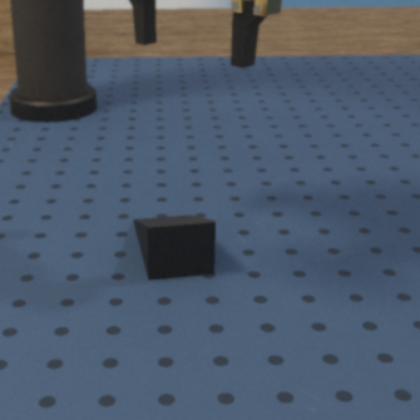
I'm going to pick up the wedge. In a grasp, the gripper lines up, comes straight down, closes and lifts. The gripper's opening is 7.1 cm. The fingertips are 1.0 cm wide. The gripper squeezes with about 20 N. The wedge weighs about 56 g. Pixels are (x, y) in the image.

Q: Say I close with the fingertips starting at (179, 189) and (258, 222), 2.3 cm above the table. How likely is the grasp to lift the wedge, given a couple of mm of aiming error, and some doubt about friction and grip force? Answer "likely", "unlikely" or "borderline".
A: unlikely
